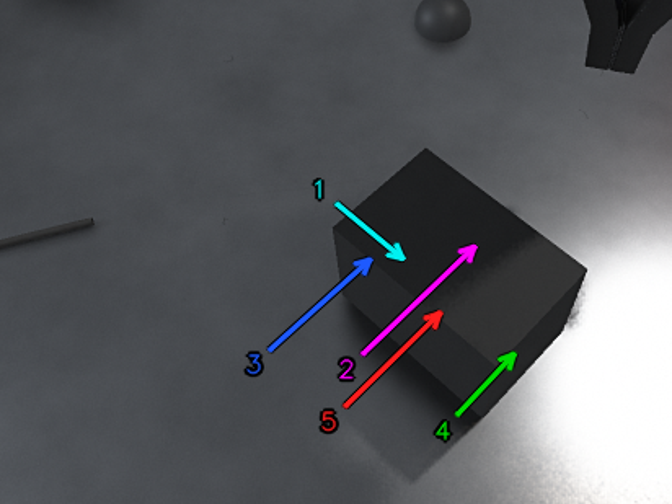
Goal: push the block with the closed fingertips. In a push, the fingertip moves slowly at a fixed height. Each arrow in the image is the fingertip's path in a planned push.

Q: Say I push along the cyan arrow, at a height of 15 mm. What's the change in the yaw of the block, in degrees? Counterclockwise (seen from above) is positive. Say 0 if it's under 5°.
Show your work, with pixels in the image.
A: The push goes from (337, 204) to (402, 258).
In the image, it goes mostly right.
The center of mass is at (454, 282). Projected to the push's height, it's at (452, 299).
The push's line passes through the center of mass.
Pushing right, through the center of mass, slides it with almost no turn.
Answer: 0
